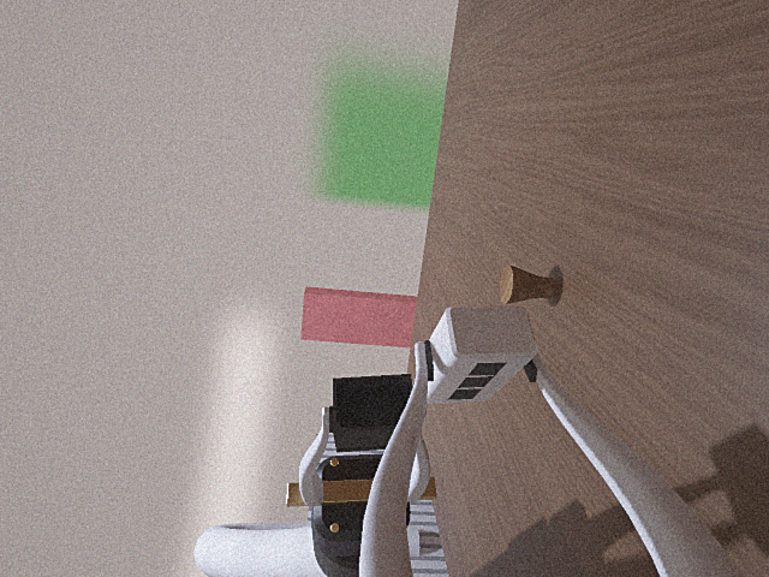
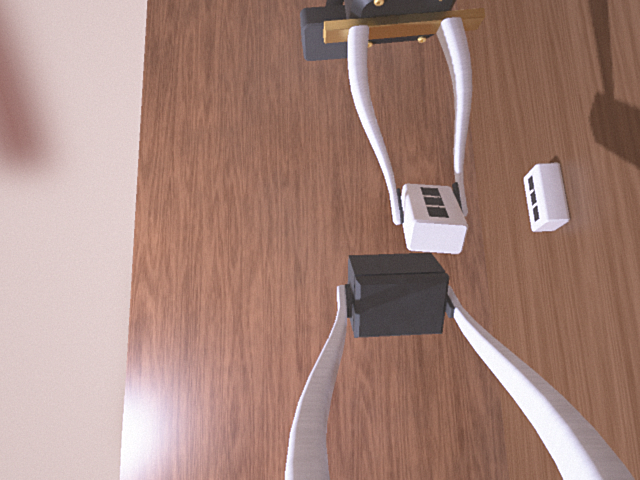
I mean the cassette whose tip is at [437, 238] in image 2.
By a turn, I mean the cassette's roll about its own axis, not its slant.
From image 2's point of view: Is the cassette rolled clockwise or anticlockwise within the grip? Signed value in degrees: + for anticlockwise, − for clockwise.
-6.4

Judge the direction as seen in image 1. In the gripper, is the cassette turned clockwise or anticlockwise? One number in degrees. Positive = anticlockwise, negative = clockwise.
+6.4
